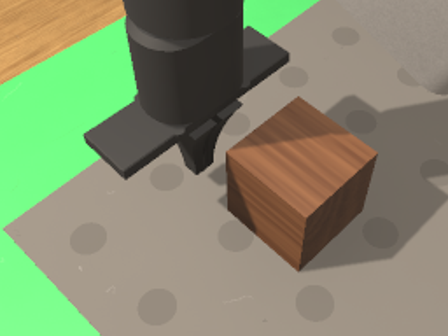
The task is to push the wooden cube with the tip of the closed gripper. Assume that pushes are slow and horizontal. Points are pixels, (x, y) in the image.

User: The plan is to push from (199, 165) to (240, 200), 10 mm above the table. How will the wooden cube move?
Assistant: It slides, and turns counterclockwise by about 15° (seen from above).
